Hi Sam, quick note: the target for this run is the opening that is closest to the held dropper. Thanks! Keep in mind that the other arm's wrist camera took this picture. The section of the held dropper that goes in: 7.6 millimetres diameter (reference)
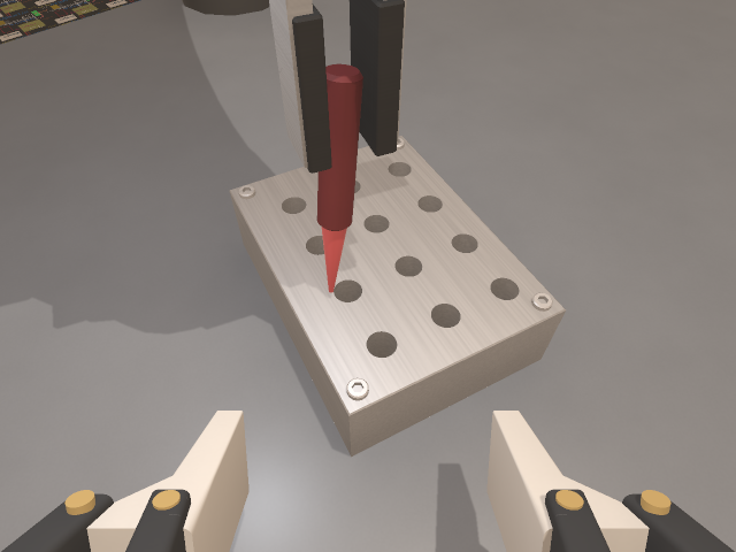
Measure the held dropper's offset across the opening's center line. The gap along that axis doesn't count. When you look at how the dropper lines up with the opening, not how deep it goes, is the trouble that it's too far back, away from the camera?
No
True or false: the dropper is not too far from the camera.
True
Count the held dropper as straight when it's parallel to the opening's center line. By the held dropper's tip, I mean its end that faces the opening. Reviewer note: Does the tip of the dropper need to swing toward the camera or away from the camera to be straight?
The tip needs to swing 9° away from the camera.
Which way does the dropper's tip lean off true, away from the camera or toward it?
Toward
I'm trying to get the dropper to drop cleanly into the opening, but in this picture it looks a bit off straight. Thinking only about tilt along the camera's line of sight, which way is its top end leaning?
Away from the camera
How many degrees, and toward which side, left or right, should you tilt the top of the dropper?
5 degrees, left
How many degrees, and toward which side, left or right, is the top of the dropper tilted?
5 degrees, right
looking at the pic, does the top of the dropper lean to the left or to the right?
right
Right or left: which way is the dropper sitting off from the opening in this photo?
left
